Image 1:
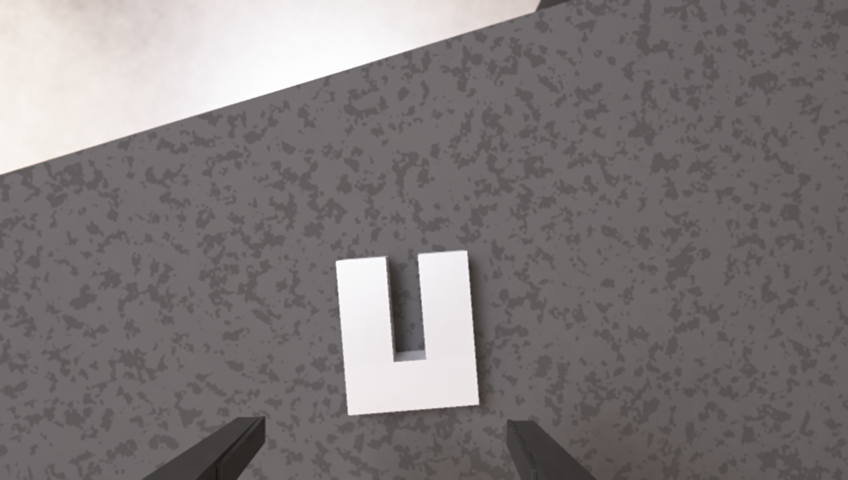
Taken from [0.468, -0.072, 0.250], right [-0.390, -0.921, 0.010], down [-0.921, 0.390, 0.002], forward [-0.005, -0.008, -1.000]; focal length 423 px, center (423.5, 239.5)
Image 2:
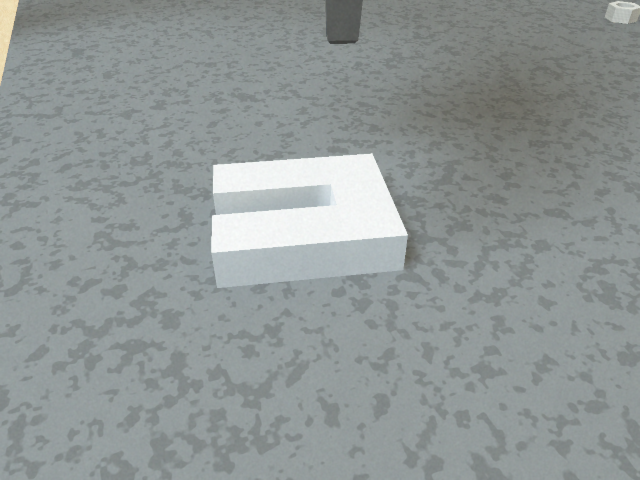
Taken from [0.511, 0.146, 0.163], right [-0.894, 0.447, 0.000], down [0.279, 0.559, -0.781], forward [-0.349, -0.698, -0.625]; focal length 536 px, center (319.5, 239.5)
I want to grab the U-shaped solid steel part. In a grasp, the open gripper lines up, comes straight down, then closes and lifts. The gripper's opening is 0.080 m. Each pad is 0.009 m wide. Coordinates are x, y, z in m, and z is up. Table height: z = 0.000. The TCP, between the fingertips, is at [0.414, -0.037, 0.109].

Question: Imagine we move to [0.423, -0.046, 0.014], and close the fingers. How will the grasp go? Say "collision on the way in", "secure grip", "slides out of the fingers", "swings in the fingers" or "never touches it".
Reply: secure grip
